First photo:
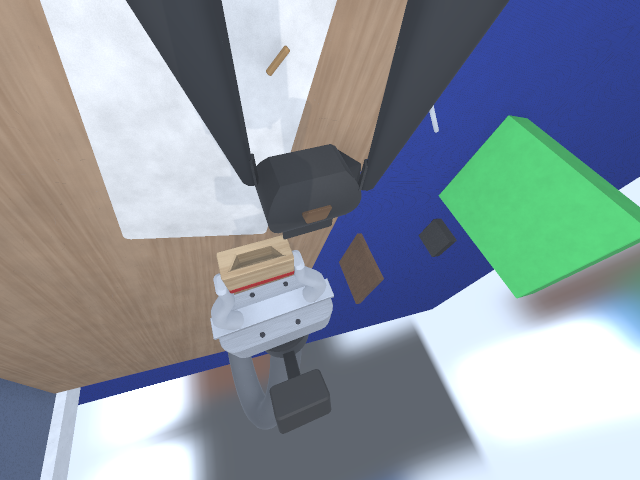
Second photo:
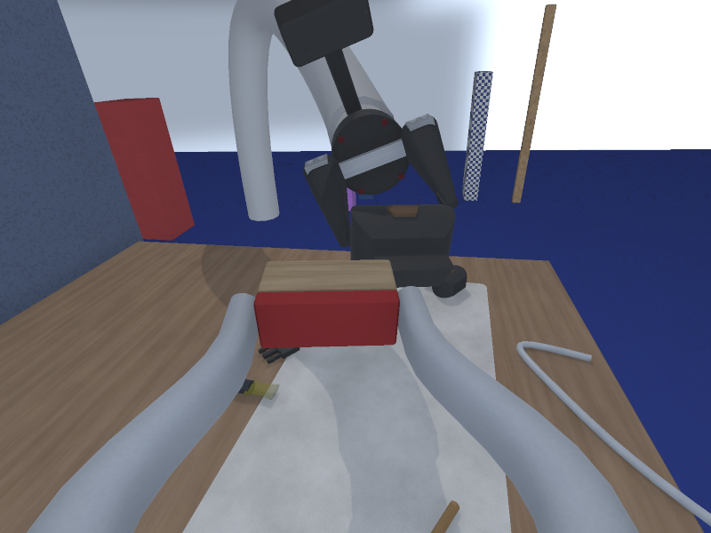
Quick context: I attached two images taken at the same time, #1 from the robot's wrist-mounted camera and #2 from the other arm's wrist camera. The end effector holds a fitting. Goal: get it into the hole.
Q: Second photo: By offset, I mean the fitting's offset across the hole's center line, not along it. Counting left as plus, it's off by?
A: -32.3 mm
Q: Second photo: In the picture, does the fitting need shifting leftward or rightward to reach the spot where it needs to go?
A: It needs shifting leftward.
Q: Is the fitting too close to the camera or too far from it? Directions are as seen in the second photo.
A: Too far
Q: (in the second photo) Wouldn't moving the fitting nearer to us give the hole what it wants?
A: Yes
